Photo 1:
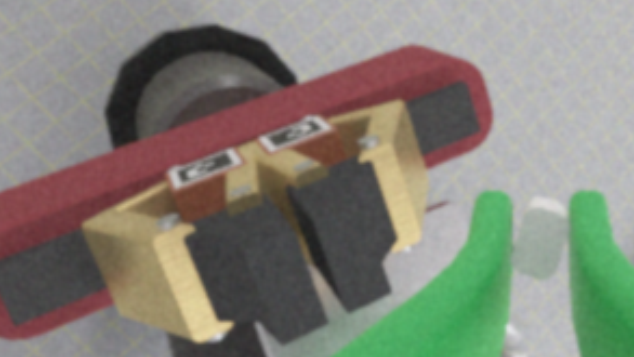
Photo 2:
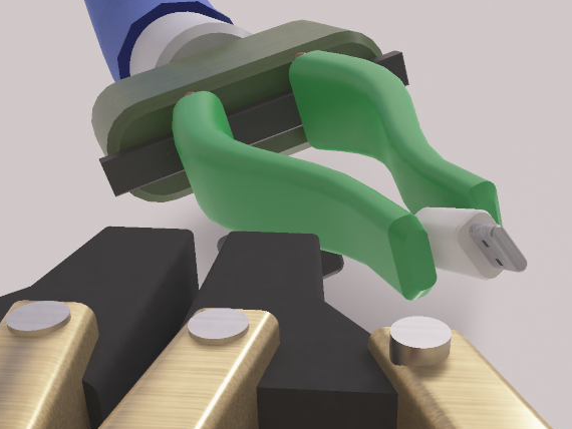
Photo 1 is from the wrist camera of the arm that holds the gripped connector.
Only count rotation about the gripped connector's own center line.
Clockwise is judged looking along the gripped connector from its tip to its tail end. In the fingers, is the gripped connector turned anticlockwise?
Yes
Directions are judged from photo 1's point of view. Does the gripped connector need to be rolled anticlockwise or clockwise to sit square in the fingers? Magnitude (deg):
Anticlockwise, 18°
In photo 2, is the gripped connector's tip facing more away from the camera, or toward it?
Toward
